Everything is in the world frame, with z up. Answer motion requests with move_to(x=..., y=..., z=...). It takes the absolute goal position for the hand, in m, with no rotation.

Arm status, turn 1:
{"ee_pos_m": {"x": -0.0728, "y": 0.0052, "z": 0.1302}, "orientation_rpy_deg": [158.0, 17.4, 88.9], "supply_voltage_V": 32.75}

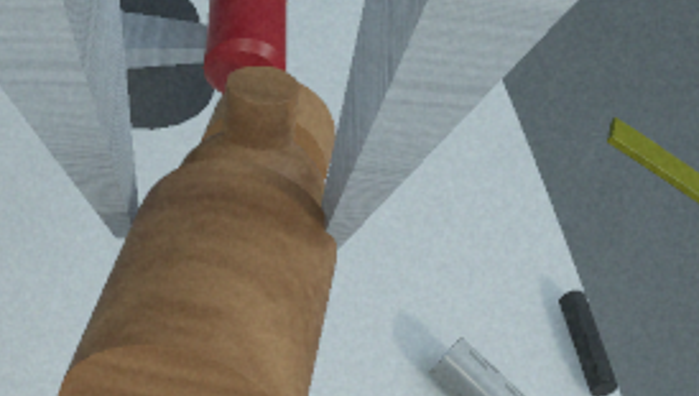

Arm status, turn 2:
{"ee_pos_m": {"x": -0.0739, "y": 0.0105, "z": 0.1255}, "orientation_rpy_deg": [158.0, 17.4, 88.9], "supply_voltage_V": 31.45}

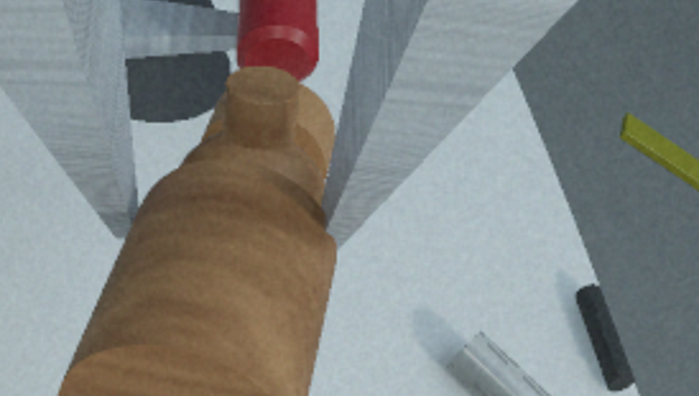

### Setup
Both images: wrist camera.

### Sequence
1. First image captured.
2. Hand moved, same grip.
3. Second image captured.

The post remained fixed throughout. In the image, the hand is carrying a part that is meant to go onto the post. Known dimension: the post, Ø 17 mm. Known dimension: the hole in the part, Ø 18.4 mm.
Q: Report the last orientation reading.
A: [158.0, 17.4, 88.9]

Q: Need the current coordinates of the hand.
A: {"x": -0.0739, "y": 0.0105, "z": 0.1255}

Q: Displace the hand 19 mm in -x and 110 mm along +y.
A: move_to(x=-0.0929, y=0.1205, z=0.1255)
